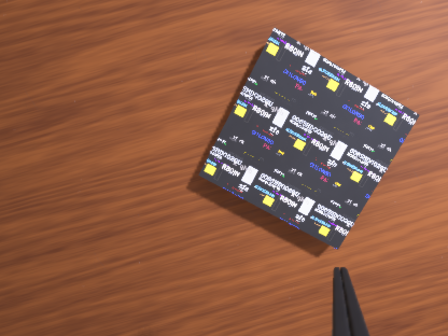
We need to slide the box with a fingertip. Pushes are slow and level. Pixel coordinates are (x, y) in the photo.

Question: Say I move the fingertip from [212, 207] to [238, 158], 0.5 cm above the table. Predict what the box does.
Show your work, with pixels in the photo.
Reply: In the photo, it goes mostly up.
The center of mass is at [308, 144].
The push's line passes left of the center of mass.
Pushing up, left of the center of mass, turns it clockwise.
Answer: It slides, and turns clockwise by about 10° (seen from above).
